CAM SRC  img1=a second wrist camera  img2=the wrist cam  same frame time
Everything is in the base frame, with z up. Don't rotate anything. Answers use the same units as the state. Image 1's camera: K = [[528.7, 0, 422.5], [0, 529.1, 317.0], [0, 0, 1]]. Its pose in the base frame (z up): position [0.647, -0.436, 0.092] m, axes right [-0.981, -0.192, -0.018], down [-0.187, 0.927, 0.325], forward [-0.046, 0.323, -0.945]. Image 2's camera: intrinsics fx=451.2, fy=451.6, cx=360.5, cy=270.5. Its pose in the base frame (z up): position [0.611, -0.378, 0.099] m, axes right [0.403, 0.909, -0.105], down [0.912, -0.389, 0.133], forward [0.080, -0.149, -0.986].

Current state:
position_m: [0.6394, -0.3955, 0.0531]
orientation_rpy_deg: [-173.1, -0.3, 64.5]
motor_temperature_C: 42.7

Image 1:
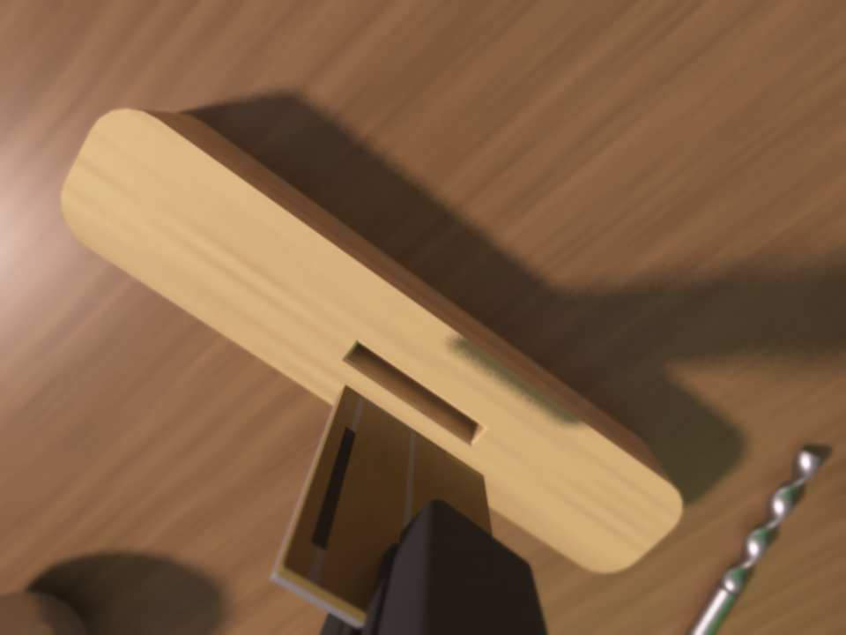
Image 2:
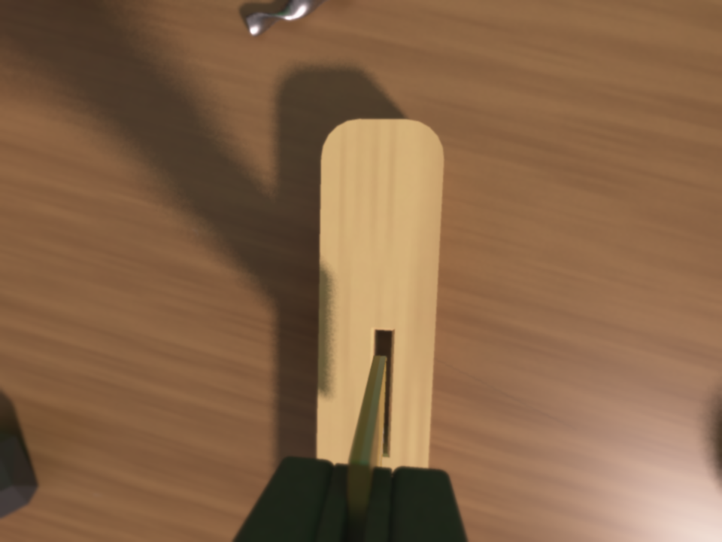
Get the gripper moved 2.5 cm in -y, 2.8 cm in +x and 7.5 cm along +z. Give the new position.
[0.6674, -0.4205, 0.1281]
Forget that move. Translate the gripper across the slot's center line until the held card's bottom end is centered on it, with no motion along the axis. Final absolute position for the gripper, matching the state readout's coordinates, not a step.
[0.6391, -0.3956, 0.0531]
